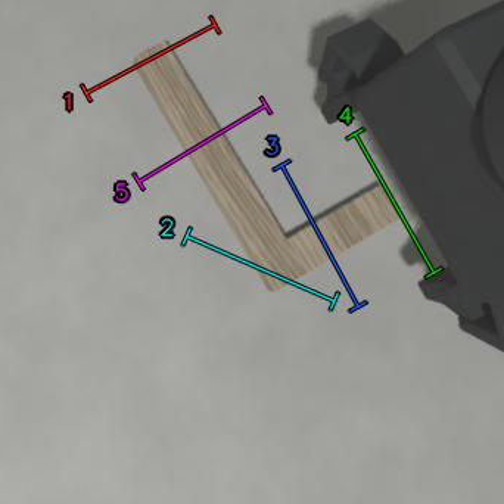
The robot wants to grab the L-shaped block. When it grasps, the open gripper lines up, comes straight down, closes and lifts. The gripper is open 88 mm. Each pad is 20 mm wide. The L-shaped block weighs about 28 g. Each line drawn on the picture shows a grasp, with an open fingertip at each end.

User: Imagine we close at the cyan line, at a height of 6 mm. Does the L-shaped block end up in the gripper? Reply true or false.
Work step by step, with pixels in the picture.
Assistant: Open fingertips: [186, 236] and [334, 301]
Way in: clear.
The fingers overlap it by 4 mm from their tips.
They meet a corner or a slope.
That's too steep for friction to hold.
Answer: false
